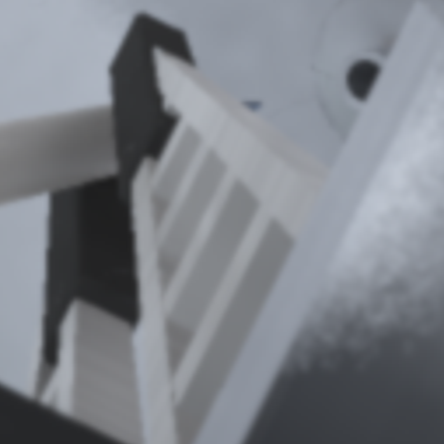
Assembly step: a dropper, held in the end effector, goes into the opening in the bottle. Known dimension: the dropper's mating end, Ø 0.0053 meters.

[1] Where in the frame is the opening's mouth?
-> (366, 80)
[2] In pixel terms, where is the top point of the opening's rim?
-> (365, 59)
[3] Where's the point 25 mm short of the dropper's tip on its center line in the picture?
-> (205, 117)
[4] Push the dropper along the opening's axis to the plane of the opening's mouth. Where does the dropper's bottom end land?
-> (366, 80)
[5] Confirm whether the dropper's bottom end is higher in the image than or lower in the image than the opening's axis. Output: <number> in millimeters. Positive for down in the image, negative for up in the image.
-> 0
